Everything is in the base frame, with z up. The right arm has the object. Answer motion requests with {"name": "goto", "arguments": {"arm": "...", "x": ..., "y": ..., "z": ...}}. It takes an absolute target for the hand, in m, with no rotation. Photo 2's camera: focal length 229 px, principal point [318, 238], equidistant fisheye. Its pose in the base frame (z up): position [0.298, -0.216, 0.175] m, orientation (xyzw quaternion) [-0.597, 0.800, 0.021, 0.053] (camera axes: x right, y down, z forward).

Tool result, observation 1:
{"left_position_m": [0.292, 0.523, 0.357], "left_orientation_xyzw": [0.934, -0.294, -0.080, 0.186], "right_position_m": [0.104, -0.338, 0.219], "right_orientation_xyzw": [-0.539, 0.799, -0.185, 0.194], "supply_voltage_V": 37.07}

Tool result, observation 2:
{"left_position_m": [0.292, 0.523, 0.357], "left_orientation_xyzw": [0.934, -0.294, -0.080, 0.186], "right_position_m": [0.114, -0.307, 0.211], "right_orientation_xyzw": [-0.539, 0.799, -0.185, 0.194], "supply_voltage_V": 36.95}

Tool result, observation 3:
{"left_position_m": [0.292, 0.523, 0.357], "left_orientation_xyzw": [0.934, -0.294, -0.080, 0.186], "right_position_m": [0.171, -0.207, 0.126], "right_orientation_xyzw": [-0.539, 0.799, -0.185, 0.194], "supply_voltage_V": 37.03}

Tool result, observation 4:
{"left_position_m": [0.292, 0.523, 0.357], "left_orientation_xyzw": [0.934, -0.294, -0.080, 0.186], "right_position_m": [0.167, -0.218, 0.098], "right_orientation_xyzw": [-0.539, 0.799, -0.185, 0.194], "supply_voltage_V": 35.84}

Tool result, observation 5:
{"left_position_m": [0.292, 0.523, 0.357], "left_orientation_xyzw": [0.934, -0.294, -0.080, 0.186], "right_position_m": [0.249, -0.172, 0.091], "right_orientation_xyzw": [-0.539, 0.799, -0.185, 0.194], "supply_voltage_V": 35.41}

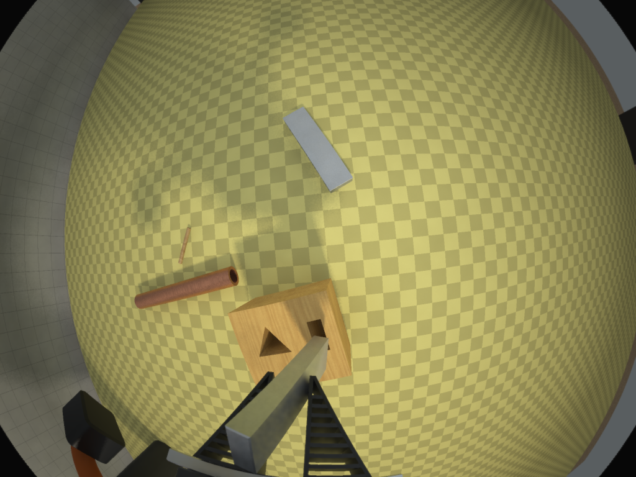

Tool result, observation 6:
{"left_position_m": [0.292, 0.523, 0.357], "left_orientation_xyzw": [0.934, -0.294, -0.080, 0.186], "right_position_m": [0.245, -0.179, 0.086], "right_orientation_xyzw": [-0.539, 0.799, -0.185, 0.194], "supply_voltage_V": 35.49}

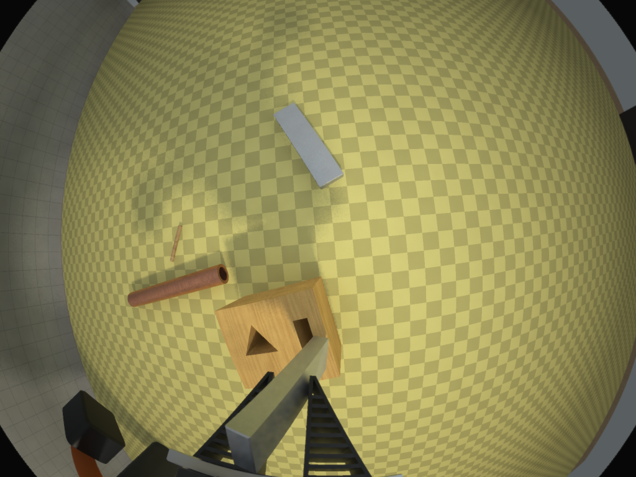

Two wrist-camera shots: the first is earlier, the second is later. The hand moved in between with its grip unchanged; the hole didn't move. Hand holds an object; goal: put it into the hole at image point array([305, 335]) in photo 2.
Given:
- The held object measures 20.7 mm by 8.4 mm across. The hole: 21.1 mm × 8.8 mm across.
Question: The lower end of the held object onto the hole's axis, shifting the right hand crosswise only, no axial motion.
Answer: {"name": "goto", "arguments": {"arm": "right", "x": 0.256, "y": -0.172, "z": 0.086}}

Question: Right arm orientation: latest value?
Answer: [-0.539, 0.799, -0.185, 0.194]
